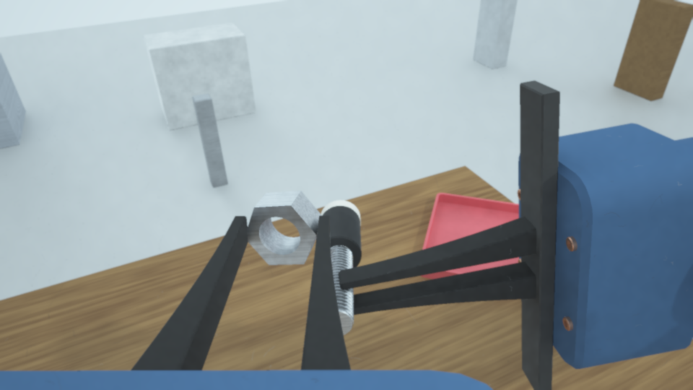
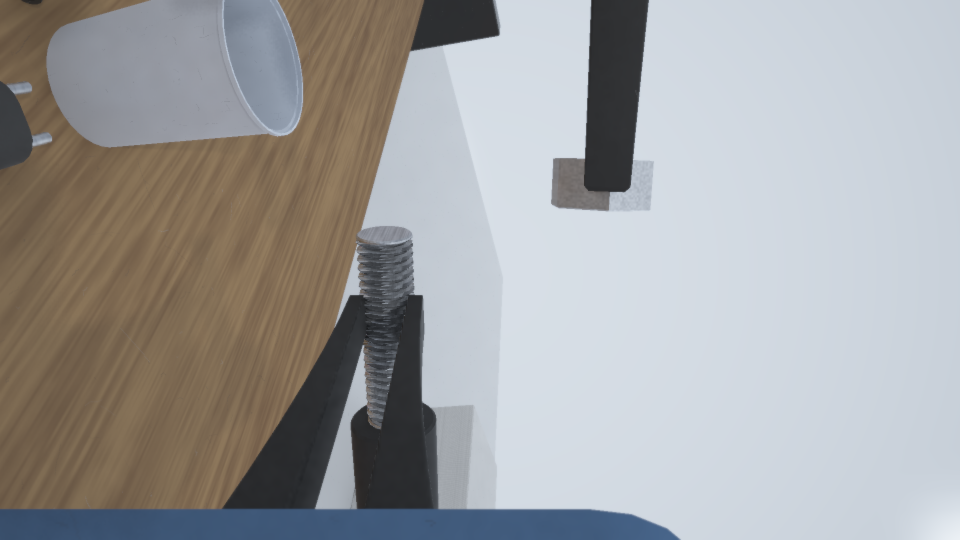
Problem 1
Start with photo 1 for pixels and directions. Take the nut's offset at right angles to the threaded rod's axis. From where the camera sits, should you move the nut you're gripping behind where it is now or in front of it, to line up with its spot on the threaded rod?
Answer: Behind
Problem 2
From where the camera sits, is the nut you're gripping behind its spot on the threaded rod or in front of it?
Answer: In front
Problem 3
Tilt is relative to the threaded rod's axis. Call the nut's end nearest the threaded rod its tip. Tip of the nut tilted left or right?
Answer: Right
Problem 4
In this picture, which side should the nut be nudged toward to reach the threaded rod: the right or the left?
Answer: It should be nudged toward the right.
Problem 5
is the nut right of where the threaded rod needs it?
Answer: no
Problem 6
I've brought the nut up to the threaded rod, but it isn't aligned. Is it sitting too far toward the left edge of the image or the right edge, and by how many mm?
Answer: The left edge, 18.9 mm
